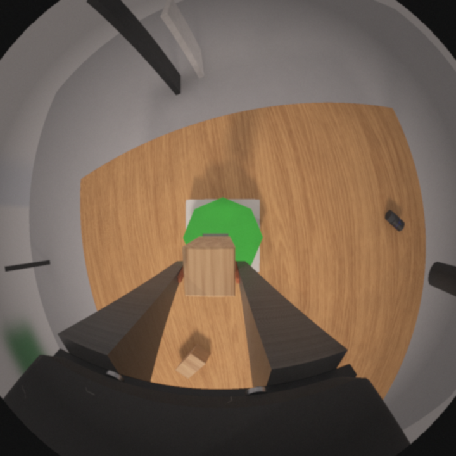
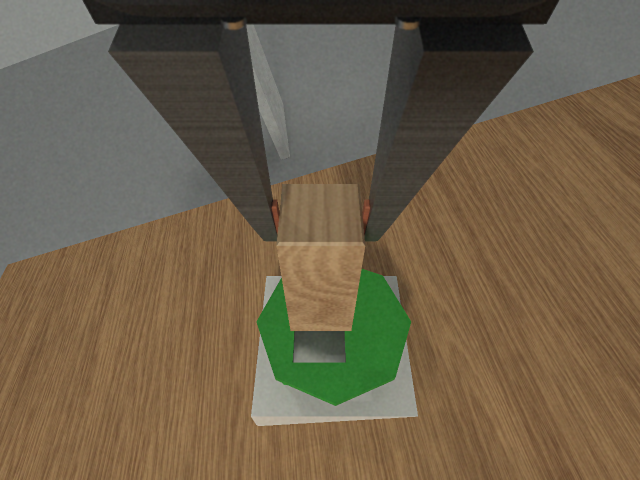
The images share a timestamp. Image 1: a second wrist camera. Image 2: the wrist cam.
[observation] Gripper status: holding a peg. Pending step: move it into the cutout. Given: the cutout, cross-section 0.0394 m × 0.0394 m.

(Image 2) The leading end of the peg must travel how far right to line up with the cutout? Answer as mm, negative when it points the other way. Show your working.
Leading end at (320, 304), cutout at (319, 337)
Gap along the axis ≈ 52.0 mm
Pushed straight in, it lands at (320, 337)
Its miss has a component of 1.4 px right
Scale that way ≈ 1.3 px/mm
Offset = 1.4 / 1.3 = 1.1 mm
=> -1.1
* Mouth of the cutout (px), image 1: (215, 246)
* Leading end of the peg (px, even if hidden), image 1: (214, 251)
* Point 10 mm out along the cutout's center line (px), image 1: (215, 247)
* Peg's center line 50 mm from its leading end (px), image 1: (212, 260)
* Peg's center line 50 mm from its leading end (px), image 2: (320, 261)
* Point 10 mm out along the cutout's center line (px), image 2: (319, 331)
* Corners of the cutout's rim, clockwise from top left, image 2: (295, 314), (344, 314), (346, 362), (292, 362)
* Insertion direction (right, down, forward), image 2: [0.00, 0.61, 0.79]
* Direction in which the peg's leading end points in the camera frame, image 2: [0.00, 0.60, 0.80]
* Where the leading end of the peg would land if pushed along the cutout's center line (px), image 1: (216, 246)
